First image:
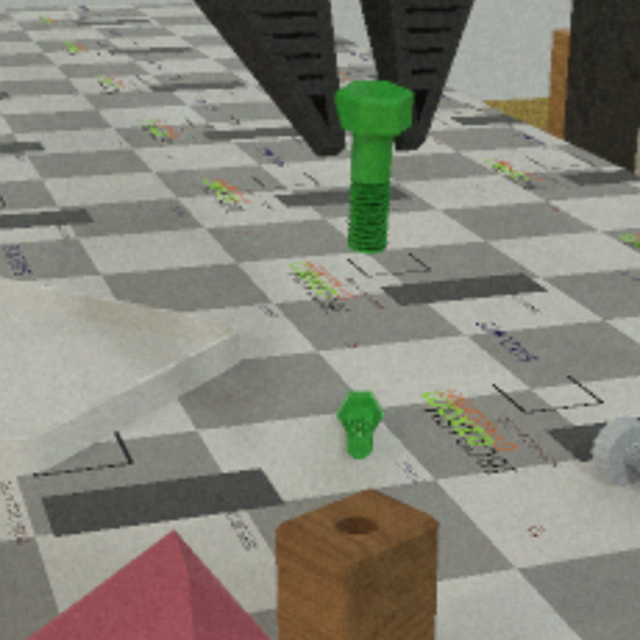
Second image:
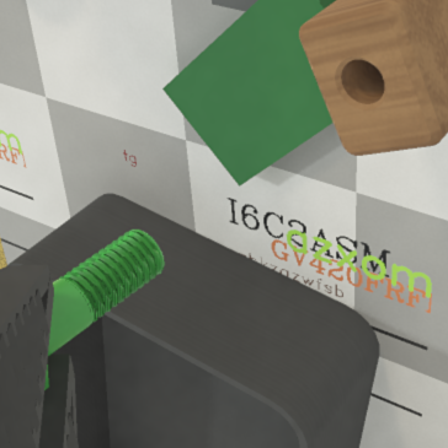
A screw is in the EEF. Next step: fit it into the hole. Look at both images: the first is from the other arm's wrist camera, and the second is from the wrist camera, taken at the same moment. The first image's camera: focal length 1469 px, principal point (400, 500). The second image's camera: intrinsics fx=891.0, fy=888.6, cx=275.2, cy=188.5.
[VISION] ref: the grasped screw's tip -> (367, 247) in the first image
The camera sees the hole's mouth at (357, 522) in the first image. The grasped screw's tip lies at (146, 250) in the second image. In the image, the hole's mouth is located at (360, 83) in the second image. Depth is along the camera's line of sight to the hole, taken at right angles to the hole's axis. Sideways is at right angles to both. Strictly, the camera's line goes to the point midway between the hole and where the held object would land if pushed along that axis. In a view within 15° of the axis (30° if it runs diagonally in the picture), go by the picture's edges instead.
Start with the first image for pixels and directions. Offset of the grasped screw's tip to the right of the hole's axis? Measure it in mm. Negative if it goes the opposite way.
2

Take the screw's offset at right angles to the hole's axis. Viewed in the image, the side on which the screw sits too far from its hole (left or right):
Right

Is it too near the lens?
Yes

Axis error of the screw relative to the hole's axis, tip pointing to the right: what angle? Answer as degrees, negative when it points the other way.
-2

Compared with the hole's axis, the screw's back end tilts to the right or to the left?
right

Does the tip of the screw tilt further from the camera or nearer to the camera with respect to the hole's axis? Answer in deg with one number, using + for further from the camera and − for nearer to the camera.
6
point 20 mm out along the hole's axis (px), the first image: (357, 436)
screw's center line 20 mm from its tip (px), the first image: (372, 146)
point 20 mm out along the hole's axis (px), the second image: (308, 129)
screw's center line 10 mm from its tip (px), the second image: (96, 286)
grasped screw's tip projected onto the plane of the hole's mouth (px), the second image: (343, 82)
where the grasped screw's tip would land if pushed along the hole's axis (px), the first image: (365, 529)
